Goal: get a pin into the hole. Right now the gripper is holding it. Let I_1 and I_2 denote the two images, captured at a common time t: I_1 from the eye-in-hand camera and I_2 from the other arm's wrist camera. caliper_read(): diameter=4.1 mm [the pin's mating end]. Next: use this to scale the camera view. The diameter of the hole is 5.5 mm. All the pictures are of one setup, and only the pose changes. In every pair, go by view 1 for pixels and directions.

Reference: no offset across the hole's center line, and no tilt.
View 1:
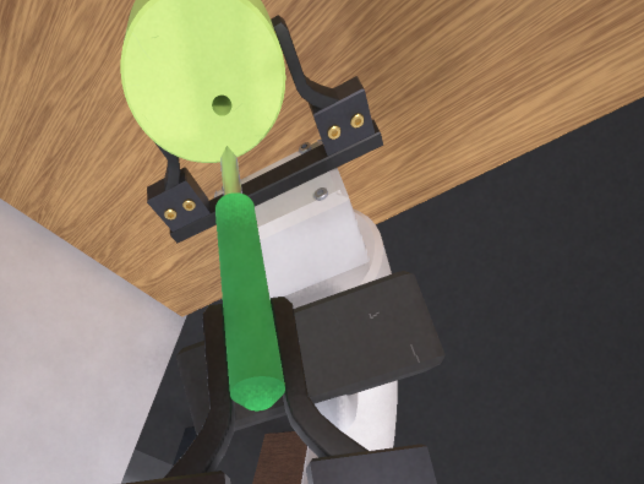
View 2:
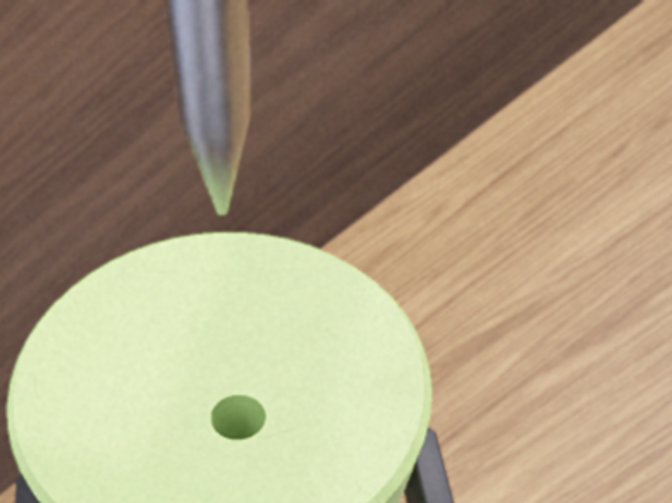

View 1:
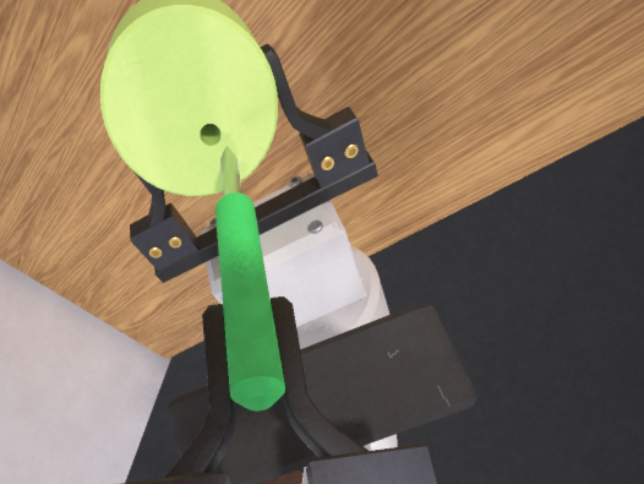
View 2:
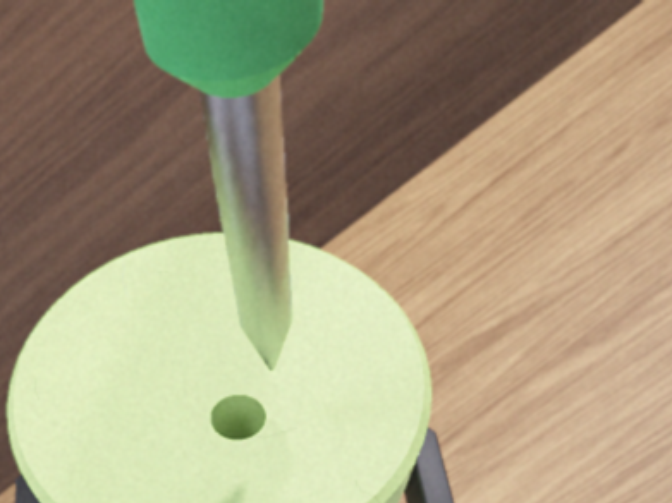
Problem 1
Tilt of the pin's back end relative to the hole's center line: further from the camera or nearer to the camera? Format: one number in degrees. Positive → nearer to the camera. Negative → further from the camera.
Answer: -4
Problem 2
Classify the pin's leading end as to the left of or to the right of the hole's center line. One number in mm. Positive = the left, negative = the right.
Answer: -3.3
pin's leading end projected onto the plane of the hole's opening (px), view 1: (223, 133)
